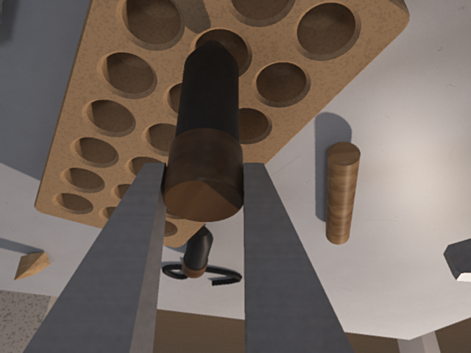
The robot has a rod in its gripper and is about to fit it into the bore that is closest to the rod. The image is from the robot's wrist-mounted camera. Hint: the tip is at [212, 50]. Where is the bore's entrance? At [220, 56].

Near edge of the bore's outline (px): [223, 31]
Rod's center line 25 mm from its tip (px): [209, 95]
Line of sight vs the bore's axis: 36°
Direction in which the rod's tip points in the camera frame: [0.00, -0.80, 0.60]
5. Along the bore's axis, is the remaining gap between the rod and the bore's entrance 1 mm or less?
No
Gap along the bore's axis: 5.4 mm
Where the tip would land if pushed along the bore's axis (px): [213, 41]
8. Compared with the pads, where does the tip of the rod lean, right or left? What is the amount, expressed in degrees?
0°
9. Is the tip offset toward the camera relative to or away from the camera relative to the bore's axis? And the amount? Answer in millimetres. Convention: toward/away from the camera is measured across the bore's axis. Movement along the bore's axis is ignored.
5.9 mm toward
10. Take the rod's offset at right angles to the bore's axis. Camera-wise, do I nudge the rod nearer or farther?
farther
